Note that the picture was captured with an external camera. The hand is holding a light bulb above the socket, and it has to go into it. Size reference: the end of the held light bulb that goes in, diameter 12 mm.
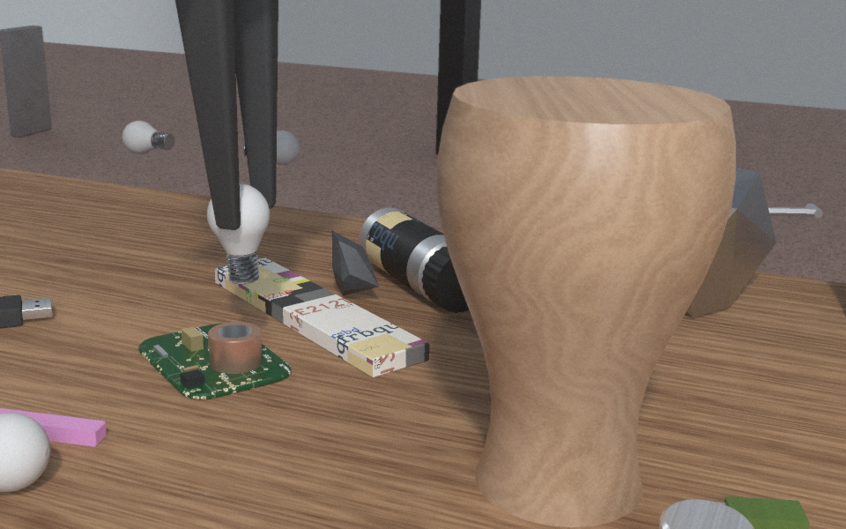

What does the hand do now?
Tilt the light bulb's tail end 3 degrees right, pivoting on its bottom. Move the light bulb 4.2 mm left and 13.1 mm towards the camera. Then push it straight in.

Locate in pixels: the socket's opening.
(234, 331)

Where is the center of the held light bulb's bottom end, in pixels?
(244, 279)

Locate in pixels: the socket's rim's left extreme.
(217, 332)

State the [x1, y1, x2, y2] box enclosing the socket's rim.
[217, 324, 251, 338]

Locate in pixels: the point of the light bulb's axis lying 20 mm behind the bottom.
(239, 230)

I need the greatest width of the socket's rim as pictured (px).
35 px

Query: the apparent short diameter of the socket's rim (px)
13 px

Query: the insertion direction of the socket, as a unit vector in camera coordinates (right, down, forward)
[-0.03, 0.94, 0.33]

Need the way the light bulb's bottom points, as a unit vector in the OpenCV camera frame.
[0.02, 0.94, 0.35]

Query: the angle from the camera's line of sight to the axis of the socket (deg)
67 degrees

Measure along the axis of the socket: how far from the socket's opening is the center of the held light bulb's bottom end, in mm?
16.0 mm

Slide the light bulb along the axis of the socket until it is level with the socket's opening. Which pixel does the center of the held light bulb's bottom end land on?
(245, 317)
